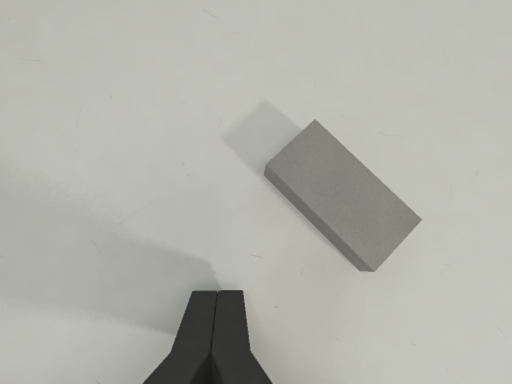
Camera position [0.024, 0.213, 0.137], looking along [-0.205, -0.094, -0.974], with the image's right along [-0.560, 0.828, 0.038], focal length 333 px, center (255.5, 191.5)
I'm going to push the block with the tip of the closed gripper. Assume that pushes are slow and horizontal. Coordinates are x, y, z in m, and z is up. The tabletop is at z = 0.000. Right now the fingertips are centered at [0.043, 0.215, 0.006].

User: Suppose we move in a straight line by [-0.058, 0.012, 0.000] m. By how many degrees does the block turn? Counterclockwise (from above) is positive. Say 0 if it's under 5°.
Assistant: 0

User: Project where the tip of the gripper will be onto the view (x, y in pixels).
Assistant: [326, 207]
